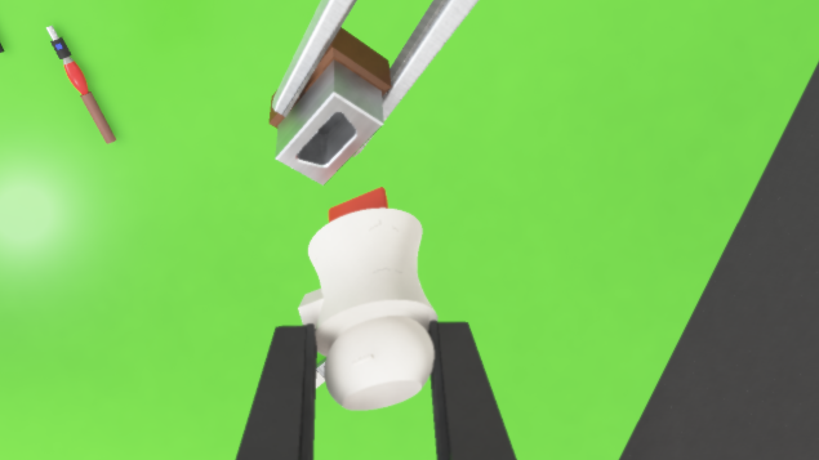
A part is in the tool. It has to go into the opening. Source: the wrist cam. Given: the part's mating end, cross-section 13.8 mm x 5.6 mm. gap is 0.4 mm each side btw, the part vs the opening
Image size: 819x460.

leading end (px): (360, 204)
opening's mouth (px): (328, 143)
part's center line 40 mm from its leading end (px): (378, 366)
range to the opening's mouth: 14.4 cm
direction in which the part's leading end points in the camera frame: [-0.09, -0.80, 0.60]
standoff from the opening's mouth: 2.8 mm
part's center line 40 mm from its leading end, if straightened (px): (366, 358)
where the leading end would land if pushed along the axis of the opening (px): (360, 196)
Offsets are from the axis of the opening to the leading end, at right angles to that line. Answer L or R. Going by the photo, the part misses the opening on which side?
R
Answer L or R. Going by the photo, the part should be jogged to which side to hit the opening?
L
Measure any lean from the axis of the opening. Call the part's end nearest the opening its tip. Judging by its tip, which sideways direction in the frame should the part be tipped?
Right
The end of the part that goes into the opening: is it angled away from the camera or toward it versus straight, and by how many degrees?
Toward the camera, 4°
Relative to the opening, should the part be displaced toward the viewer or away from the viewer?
Toward the viewer
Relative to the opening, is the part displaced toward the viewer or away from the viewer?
Away from the viewer
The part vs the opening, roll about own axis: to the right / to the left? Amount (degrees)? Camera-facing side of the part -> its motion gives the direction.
right, 24 degrees
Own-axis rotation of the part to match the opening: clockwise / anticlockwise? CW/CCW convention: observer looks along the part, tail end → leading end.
anticlockwise
